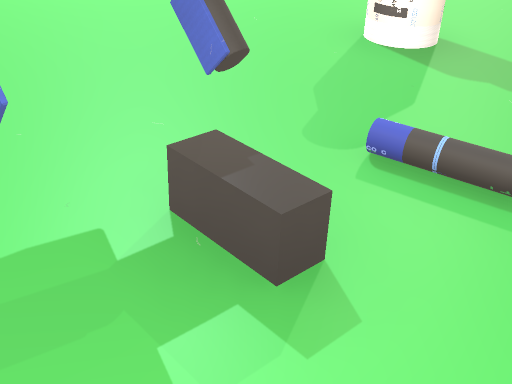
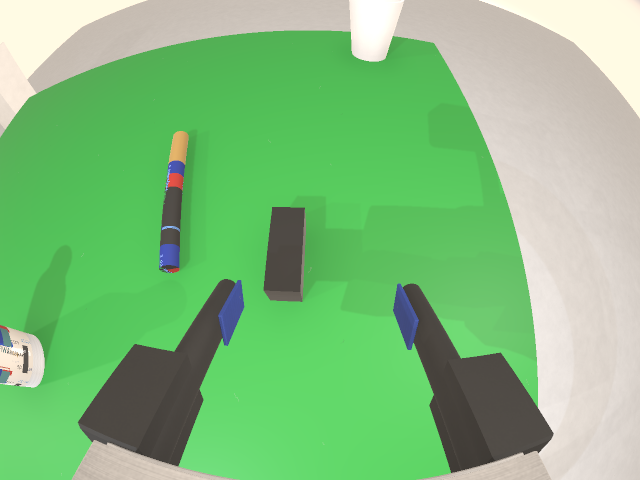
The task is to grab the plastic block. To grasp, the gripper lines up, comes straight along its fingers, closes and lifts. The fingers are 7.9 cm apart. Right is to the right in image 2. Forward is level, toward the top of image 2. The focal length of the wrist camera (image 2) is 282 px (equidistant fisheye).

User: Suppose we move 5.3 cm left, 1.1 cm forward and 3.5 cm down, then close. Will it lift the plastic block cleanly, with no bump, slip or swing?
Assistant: No.

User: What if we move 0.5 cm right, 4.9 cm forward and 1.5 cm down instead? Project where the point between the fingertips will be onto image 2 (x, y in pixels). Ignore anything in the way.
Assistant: [327, 226]

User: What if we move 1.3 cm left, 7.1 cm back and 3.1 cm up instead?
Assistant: [285, 454]

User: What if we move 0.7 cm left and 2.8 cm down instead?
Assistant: [307, 307]
